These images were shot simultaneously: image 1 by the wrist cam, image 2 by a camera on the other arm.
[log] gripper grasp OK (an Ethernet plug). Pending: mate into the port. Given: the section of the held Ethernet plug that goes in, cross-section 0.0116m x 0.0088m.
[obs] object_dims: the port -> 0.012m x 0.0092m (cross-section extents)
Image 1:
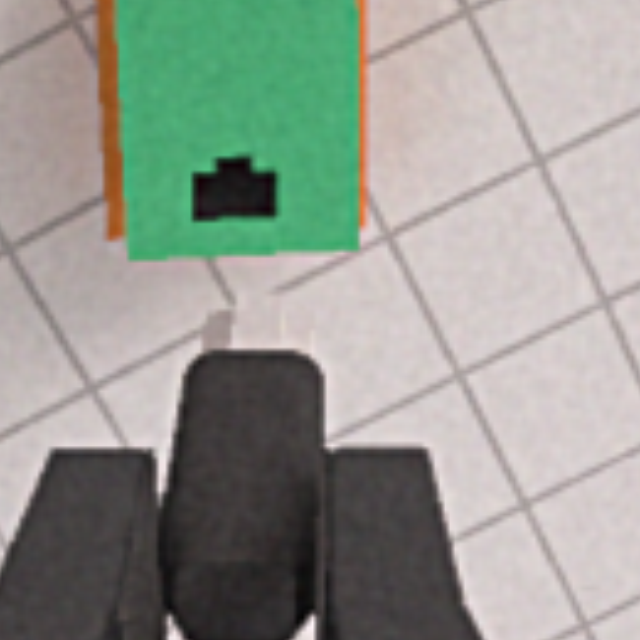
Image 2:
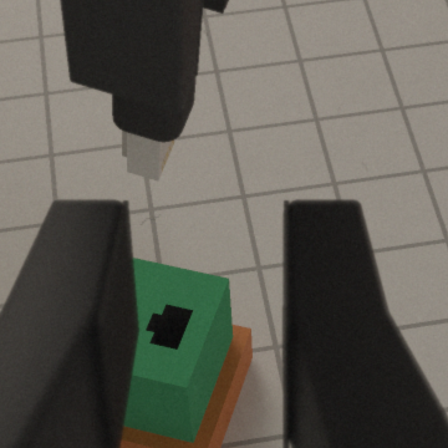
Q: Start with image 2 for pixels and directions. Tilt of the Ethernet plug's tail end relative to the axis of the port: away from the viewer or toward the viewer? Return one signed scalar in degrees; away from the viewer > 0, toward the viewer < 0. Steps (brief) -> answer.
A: If it were straight, the Ethernet plug would be seen about 44° from end-on
It's seen about 35° from end-on
Its tail end leans 44 - 35 = 9° toward the viewer, so its leading end points away from the viewer
=> -9
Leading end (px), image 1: (261, 337)
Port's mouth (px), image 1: (234, 195)
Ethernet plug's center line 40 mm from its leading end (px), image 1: (241, 547)
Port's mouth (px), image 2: (171, 326)
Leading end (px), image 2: (152, 155)
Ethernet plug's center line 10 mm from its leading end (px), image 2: (153, 125)
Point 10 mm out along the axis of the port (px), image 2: (168, 301)
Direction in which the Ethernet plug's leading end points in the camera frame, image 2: [-0.11, 0.51, 0.85]
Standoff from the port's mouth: 59.2 mm
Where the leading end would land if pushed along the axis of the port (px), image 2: (174, 325)
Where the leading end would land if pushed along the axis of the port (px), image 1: (238, 199)
